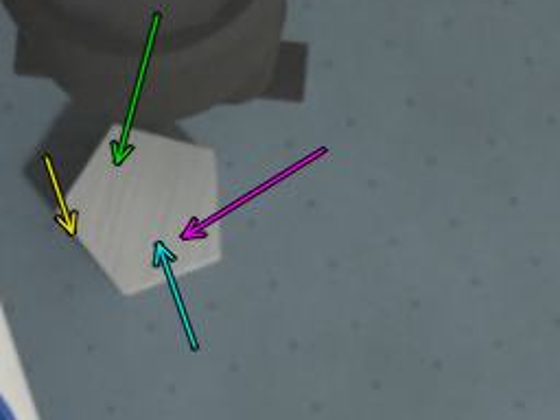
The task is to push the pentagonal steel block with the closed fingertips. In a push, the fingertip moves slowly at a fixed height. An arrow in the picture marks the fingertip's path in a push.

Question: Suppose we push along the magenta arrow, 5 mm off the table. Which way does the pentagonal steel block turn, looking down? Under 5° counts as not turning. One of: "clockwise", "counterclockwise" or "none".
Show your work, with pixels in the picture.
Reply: The push goes from (323, 149) to (184, 236).
In the picture, it goes mostly left.
The center of mass is at (147, 210).
The push's line passes below the center of mass.
Pushing left, below the center of mass, turns it clockwise.
Answer: clockwise
